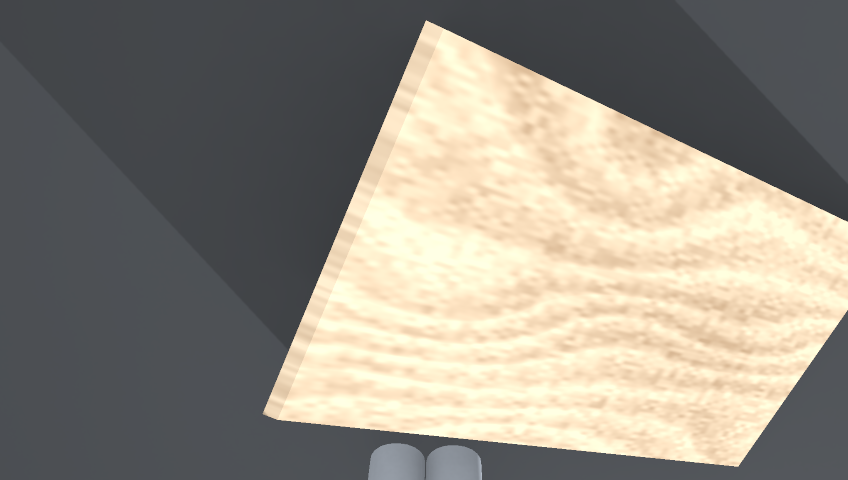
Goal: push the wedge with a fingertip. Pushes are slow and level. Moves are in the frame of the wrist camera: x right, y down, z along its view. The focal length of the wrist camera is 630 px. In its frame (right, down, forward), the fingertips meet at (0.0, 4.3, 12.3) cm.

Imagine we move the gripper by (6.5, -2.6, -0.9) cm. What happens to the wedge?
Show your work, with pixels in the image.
The push goes from (425, 457) to (786, 331).
In the image, it goes mostly right.
The center of mass is at (545, 263). Projected to the push's height, it's at (537, 246).
The push's line passes below the center of mass.
Pushing right, below the center of mass, turns it counterclockwise.
Answer: It slides, and turns counterclockwise by about 30° (seen from above).
